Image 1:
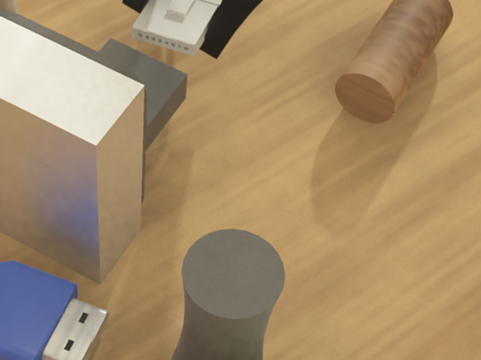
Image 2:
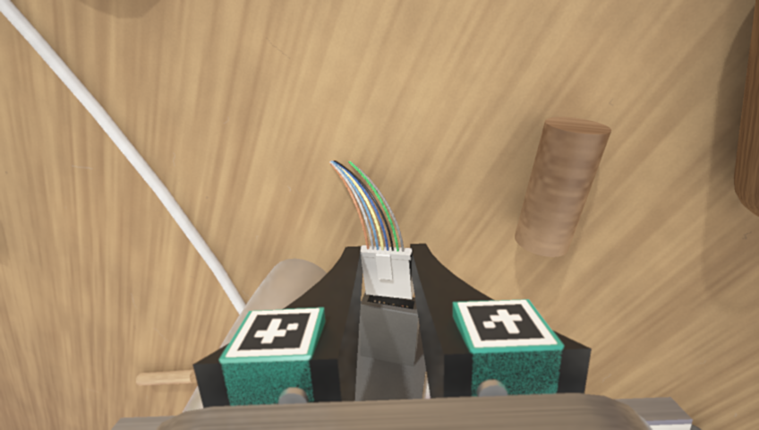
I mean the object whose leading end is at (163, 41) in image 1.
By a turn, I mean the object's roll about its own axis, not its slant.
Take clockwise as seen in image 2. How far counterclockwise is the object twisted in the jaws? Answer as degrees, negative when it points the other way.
-18
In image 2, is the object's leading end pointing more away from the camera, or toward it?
Away
